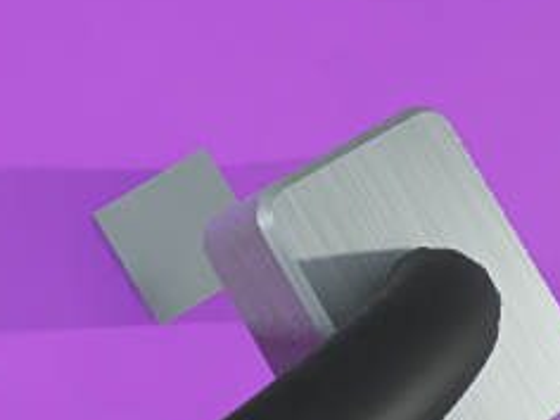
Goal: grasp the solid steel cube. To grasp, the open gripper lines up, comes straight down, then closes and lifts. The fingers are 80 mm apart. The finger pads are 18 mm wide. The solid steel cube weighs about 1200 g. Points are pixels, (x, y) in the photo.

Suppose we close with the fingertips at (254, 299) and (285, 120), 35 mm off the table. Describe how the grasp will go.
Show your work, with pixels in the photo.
Way in: clear.
The fingers overlap it by 19 mm from their tips.
They meet a corner or a slope.
That's too steep for friction to hold.
Answer: It slips out as the fingers close.
